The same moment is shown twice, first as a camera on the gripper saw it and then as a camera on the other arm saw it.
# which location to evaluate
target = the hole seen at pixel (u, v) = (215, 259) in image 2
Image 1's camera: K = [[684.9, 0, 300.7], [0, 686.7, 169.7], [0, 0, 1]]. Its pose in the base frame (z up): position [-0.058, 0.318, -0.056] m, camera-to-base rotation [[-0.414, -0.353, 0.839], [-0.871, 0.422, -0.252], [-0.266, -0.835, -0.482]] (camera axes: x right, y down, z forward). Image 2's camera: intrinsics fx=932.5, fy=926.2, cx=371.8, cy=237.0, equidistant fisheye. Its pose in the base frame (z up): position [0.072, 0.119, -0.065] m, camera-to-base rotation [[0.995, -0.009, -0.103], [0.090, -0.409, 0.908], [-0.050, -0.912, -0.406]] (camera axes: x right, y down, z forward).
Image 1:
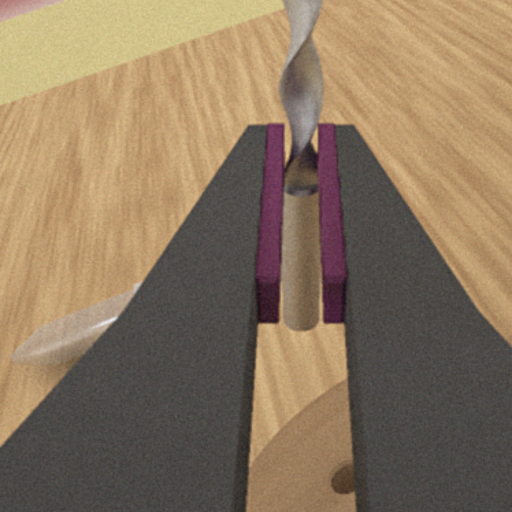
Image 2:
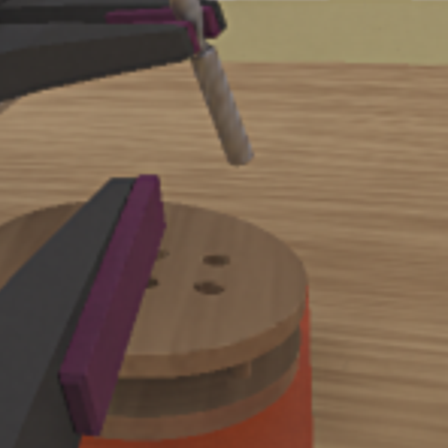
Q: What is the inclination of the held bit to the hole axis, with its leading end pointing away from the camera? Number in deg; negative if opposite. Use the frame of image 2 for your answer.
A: 10

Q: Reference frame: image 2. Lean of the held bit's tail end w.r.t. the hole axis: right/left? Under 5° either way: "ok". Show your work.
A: Leading end at [241, 160]
30 mm back along its center line: [195, 35]
If it were straight, that would be at [256, 22]
The difference has a component of 58.3 px left
At about 4.99 px/mm, that's 58.3 / 4.99 = 11.7 mm
Its tail end leans asin(11.7 / 30) = 23° that way, so its leading end points right
=> left

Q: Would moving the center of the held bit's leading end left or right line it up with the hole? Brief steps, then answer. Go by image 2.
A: Leading end at [241, 160], hole at [215, 259]
Gap along the axis ≈ 26.3 mm
Pushed straight in, it lands at [231, 270]
Its miss has a component of 17.2 px right
Scale that way ≈ 4.43 px/mm
Offset = 17.2 / 4.43 = 3.9 mm
=> left

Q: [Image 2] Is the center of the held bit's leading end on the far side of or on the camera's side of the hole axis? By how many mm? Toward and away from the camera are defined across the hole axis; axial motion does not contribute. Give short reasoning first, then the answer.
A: Image 2: leading end at [241, 160], hole at [215, 259]
Image 1: leading end at [301, 320], hole at [347, 476]
Let g be the gap along the axis, d the offset away from image 2's camera, and s the offset to the right in image 2
s ≈ 3.9 mm
In image 2 it looks 21.4 mm out along the axis: 0.9 g + 0.43 d = 21.4
In image 1 it looks 3.8 mm across the axis (right is positive): -0.95 d - 0.31 s = 3.8
Solving: g = 26.3 mm, d = -5.3 mm
=> 5.3 mm to the camera's side

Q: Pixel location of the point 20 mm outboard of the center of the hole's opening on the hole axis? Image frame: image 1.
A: [302, 380]

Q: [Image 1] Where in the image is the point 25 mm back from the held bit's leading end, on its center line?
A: [301, 191]

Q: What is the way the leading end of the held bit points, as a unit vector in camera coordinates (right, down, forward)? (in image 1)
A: [0.00, 0.83, 0.55]

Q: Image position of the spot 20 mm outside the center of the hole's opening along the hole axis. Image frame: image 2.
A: [222, 177]

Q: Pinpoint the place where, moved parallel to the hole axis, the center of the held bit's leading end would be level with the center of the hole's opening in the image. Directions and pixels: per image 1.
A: [357, 444]

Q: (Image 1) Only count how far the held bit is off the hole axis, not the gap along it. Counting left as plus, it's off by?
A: -3.7 mm

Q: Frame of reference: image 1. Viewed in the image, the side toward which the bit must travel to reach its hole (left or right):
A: Left

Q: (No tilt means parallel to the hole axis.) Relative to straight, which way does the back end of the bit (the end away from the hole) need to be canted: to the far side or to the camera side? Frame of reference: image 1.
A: Far side

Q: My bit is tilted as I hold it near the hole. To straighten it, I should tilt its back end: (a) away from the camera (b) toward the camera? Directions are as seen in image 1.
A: a

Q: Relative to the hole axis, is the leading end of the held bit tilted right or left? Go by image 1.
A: left
